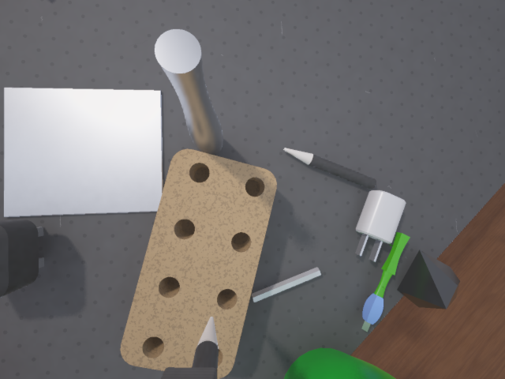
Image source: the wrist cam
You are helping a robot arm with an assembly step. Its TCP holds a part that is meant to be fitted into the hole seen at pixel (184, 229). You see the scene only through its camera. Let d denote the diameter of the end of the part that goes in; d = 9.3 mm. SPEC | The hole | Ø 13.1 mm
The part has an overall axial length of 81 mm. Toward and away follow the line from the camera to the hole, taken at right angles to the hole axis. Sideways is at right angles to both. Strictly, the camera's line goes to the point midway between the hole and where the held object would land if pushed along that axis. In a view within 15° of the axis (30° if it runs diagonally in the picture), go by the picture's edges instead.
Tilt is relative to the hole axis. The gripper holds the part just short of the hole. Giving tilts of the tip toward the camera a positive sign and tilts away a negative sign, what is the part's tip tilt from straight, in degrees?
+2°
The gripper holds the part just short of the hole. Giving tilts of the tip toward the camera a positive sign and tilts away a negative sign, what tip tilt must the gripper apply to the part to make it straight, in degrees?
-2°
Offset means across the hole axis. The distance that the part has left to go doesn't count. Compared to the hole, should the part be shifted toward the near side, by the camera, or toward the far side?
Toward the near side, 30.4 mm.
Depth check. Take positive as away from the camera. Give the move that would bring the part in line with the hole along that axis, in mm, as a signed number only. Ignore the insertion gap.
-30.4
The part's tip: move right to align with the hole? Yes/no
No
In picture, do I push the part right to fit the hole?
No
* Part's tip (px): [211, 318]
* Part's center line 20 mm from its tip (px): [207, 345]
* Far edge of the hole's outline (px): [180, 238]
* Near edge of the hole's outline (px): [188, 219]
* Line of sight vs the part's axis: 30 degrees
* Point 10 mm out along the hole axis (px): [181, 231]
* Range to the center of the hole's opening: 15.2 cm
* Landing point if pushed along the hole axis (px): [215, 294]
